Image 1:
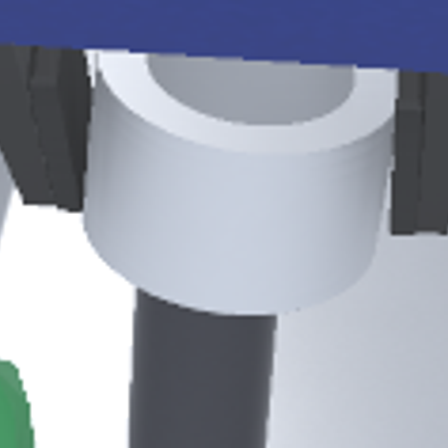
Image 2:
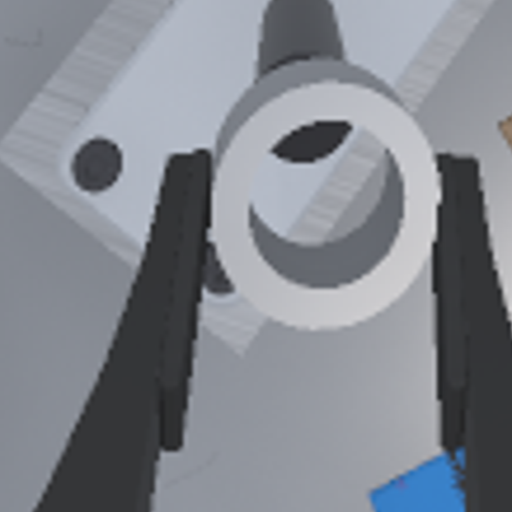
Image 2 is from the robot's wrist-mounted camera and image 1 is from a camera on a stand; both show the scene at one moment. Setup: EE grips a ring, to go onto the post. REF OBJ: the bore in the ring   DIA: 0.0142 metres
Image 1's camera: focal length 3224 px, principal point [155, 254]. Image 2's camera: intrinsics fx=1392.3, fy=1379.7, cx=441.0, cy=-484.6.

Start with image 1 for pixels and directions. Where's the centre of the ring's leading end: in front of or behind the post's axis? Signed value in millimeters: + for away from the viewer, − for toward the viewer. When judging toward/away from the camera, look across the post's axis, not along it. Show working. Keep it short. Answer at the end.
Leading end at [228, 227], post at [213, 194]
Gap along the axis ≈ 1.1 mm
Pushed straight on, it lands at [227, 240]
Its miss has a component of 44.4 px toward the viewer
Scale that way ≈ 8.08 px/mm
Offset = 44.4 / 8.08 = 5.5 mm
=> -5.5
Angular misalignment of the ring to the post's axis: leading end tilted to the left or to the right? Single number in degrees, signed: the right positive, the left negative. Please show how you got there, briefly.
Leading end at [228, 227]
10 mm back along its center line: [245, 109]
If it were straight, that would be at [237, 108]
The difference has a component of 7.8 px to the right
At about 14.66 px/mm, that's 7.8 / 14.66 = 0.5 mm
Its rear end leans asin(0.5 / 10) = 3° that way, so its leading end points to the left
=> -3
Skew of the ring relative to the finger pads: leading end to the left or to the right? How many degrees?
Left, 5°
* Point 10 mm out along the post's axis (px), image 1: [221, 77]
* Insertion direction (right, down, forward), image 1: [-0.05, 0.81, 0.58]
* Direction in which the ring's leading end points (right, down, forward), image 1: [-0.10, 0.80, 0.59]
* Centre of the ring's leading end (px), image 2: [316, 167]
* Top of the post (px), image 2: [303, 107]
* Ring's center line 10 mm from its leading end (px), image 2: [324, 193]
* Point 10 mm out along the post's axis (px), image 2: [305, 128]
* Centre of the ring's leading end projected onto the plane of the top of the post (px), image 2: [316, 165]
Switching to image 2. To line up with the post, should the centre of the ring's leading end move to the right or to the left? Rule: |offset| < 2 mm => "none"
none
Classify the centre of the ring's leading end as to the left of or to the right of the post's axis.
Right
